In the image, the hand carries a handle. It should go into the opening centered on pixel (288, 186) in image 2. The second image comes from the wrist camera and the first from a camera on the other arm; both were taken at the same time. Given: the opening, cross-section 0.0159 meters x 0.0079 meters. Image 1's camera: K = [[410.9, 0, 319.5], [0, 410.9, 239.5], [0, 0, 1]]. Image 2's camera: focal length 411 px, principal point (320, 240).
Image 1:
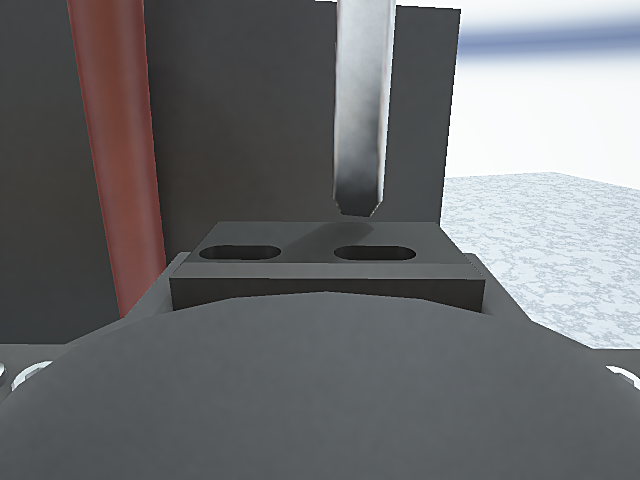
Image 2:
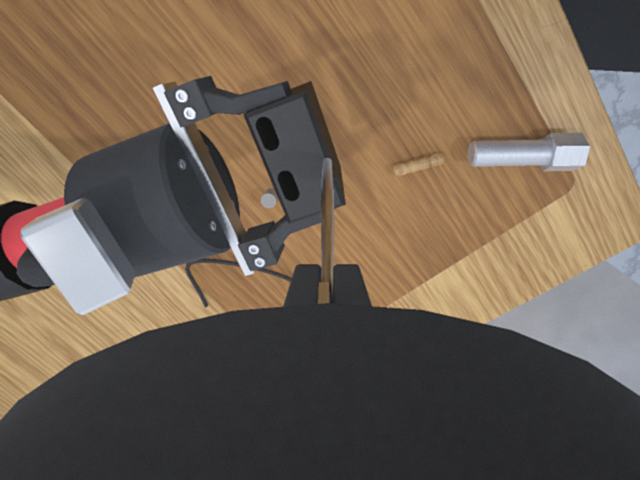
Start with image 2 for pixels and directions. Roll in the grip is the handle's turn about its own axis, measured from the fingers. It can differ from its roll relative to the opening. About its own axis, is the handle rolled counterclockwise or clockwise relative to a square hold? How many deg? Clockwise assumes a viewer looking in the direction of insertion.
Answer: Counterclockwise, 4°
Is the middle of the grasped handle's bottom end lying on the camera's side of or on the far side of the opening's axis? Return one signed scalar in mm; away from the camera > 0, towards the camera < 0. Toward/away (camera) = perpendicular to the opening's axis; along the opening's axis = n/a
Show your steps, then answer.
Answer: Image 2: leading end at (327, 168), opening at (288, 186)
Image 1: leading end at (356, 214), opening at (374, 252)
Let g be the gap along the axis, d the offset away from image 2's camera, and s the offset to the right in image 2
s ≈ 17.1 mm
In image 2 it looks -13.0 mm out along the axis: 0.3 g + 0.94 d - 0.14 s = -13.0
In image 1 it looks 8.9 mm out along the axis: 0.94 g - 0.13 d + 0.33 s = 8.9
Solving: g = 1.8 mm, d = -11.9 mm
Answer: -11.9
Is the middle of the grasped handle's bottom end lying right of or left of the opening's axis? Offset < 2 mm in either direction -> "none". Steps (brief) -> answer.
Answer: Leading end at (327, 168), opening at (288, 186)
Gap along the axis ≈ 1.9 mm
Pushed straight in, it lands at (327, 167)
Its miss has a component of 36.0 px right
Scale that way ≈ 2.11 px/mm
Offset = 36.0 / 2.11 = 17.1 mm
Answer: Right
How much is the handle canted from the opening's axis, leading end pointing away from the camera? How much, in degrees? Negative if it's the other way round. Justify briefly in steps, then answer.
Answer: Leading end at (327, 168)
50 mm back along its center line: (327, 206)
If it were straight, that would be at (328, 203)
The difference has a component of 2.8 px away from the camera
At about 2.67 px/mm, that's 2.8 / 2.67 = 1.0 mm
Its back end leans asin(1.0 / 50) = 1° that way, so its leading end points towards the camera
Answer: -1
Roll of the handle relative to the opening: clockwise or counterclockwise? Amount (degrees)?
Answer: Clockwise, 15°
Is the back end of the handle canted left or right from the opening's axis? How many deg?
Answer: 0°
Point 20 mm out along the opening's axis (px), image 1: (379, 147)
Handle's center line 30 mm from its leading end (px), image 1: (362, 80)
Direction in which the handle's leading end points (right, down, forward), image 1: [-0.02, 0.94, 0.34]
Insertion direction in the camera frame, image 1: [0.00, 0.94, 0.33]
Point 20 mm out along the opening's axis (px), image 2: (284, 199)
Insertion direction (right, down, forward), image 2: [0.01, -0.41, 0.91]
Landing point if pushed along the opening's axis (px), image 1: (355, 222)
